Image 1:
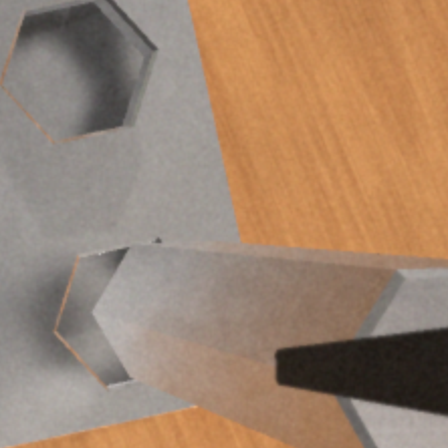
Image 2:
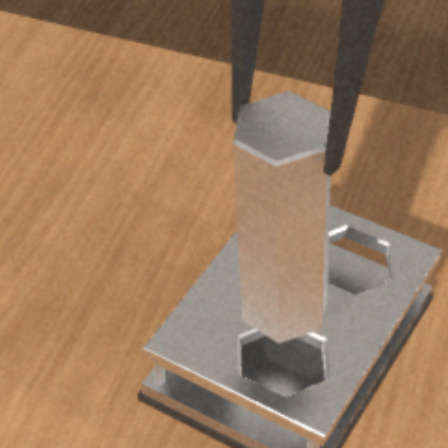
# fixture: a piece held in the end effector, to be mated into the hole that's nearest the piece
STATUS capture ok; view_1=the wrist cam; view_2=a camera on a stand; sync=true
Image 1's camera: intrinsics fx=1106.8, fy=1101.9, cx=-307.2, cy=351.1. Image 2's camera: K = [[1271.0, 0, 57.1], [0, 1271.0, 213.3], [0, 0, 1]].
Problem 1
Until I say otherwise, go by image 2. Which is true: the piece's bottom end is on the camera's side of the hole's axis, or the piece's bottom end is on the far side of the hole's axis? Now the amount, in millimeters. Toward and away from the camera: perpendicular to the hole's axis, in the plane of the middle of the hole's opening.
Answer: Far side, 1.8 mm

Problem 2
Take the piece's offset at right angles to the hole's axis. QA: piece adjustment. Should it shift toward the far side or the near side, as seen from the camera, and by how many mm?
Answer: Near side, 1.8 mm

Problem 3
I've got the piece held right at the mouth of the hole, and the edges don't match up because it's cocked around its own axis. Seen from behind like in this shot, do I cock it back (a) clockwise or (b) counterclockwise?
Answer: b

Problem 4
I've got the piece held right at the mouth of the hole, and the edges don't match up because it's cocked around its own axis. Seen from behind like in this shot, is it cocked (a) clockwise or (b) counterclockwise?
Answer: a

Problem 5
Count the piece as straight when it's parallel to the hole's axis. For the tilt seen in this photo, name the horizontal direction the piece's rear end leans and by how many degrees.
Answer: Left, 5.4°

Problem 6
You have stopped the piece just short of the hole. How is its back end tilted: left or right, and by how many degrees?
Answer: Left, 5.4°

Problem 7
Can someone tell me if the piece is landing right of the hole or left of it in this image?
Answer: It's landing left of it.

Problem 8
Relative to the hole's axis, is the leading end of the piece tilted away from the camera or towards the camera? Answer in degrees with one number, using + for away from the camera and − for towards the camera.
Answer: +5.7

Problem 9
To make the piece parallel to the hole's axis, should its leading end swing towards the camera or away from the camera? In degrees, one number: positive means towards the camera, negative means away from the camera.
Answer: +5.7
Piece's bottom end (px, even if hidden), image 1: x=168, y=309
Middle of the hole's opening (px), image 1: x=133, y=314
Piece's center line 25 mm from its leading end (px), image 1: x=215, y=320
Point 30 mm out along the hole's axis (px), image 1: x=184, y=310
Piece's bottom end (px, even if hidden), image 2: x=284, y=308
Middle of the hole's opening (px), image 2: x=283, y=356
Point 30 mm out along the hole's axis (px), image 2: x=290, y=308
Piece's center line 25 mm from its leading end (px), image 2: x=284, y=269
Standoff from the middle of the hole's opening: 27.8 mm
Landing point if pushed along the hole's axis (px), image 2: x=278, y=352
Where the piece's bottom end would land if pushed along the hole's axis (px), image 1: x=122, y=313

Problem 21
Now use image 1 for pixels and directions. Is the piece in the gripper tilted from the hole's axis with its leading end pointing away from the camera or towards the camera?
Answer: Away

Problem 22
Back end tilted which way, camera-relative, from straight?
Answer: Toward the camera.
